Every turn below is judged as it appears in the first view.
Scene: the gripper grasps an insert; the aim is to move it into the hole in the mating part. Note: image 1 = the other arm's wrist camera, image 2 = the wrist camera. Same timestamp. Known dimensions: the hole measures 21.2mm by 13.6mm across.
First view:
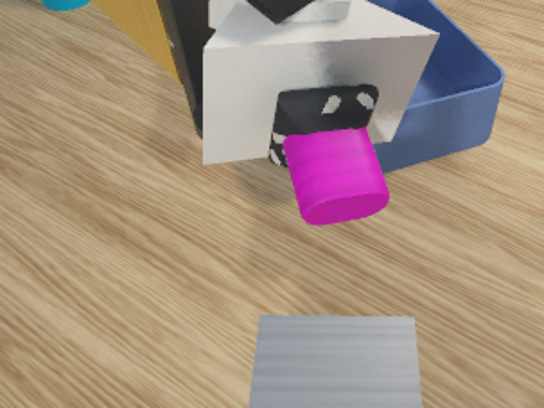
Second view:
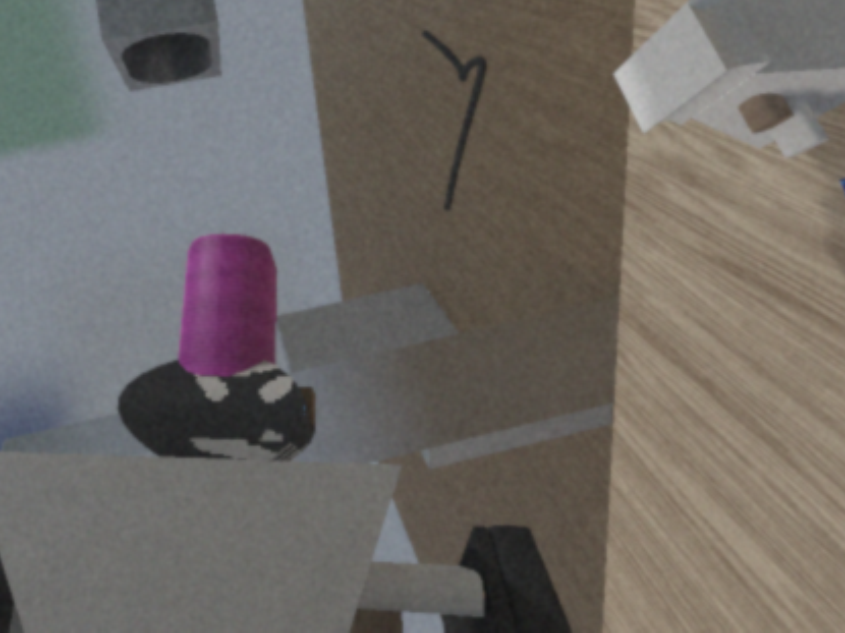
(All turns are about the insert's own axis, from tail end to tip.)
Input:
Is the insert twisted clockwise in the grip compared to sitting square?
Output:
yes

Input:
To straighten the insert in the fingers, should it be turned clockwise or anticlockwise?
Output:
anticlockwise
